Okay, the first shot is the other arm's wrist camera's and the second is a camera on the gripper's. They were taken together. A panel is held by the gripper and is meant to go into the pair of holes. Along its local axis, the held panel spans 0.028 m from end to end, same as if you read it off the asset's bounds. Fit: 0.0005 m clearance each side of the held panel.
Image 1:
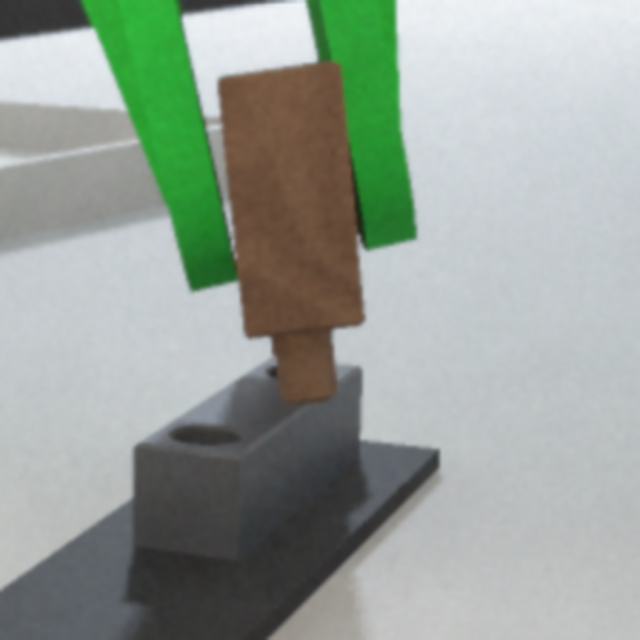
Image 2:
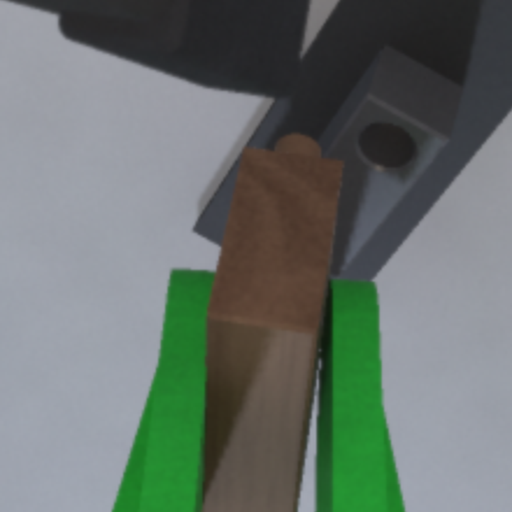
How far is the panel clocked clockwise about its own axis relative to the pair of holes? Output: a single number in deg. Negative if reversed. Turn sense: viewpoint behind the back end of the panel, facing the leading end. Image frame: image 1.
-22

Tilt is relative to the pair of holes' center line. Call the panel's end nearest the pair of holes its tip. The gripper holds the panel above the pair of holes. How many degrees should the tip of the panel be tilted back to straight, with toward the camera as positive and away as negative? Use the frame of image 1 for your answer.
-5°

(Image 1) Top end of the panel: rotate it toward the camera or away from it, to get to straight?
Toward

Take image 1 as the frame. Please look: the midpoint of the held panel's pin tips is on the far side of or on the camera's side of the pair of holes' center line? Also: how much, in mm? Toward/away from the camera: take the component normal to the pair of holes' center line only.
far side, 1 mm

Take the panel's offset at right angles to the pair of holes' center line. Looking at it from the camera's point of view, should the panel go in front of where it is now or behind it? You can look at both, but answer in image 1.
front

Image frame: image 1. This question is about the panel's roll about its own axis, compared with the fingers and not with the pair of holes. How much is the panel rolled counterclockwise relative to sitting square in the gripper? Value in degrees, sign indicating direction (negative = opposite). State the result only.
0

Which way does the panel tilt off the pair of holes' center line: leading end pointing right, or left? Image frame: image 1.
right

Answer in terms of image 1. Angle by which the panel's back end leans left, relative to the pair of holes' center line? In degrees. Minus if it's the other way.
7

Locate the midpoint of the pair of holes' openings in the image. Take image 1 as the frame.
[255, 401]

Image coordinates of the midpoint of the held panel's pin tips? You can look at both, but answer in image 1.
[303, 378]

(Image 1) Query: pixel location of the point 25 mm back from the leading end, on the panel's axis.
[275, 107]

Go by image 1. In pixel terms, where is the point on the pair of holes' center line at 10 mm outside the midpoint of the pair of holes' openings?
[258, 296]

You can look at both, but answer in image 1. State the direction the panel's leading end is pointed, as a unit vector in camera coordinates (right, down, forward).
[0.14, 0.97, 0.20]

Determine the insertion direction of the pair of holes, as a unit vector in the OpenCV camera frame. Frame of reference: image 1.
[0.03, 0.95, 0.30]

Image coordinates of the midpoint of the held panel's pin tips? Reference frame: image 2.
[292, 223]

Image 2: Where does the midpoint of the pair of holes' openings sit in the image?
[334, 216]

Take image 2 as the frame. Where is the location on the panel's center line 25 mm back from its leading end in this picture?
[258, 411]

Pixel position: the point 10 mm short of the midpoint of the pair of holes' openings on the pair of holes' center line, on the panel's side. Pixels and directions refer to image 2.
[313, 277]

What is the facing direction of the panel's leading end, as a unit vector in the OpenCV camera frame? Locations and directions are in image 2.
[0.18, -0.66, 0.73]

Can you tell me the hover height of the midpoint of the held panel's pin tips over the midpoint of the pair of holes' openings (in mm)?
2 mm

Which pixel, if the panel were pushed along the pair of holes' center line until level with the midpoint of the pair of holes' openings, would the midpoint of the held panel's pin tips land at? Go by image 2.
[296, 211]

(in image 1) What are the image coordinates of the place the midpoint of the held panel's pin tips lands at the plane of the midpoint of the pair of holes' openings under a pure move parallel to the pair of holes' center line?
[302, 399]

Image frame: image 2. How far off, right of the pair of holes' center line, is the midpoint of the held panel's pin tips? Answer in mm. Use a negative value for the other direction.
-4

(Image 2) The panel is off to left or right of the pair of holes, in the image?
Left
